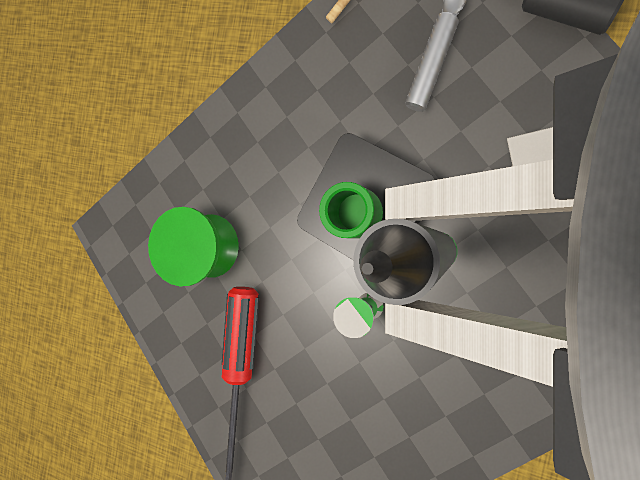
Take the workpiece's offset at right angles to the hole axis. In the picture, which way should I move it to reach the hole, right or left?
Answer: left

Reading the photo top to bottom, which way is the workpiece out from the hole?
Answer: Toward the bottom

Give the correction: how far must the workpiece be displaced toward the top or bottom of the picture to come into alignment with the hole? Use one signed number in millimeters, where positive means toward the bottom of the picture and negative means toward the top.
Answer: -21 mm

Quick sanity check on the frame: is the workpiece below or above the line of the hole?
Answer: Below
